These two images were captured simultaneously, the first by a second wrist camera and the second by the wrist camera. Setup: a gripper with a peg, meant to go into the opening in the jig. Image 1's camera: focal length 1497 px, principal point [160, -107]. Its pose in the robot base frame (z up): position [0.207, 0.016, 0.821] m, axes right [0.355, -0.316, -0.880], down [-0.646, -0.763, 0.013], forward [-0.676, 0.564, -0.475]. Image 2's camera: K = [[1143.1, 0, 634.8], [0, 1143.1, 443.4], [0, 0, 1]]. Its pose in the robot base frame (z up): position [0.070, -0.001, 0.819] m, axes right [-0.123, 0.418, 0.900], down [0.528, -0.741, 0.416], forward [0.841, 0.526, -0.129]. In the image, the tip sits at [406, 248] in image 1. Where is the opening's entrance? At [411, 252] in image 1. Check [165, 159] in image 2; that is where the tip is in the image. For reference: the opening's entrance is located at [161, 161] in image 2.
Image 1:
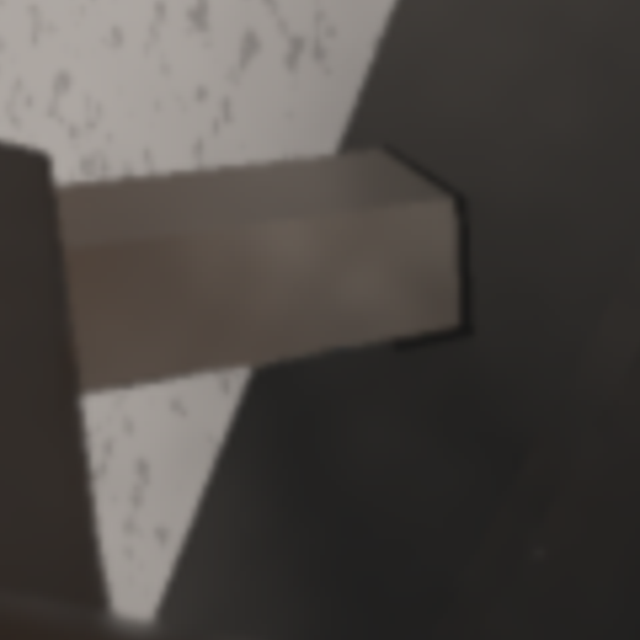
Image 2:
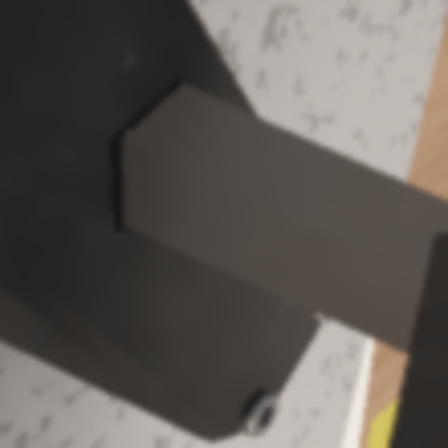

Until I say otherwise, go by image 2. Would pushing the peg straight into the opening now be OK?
Yes. It's lined up and straight, so push it straight in.
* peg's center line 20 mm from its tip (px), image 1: [109, 292]
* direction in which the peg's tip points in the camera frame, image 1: [0.88, -0.01, 0.47]
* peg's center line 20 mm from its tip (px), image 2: [391, 261]
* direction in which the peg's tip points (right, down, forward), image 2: [-0.90, -0.41, 0.12]
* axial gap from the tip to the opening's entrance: 0.2 mm
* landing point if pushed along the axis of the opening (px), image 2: [163, 158]
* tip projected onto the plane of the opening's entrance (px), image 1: [409, 248]
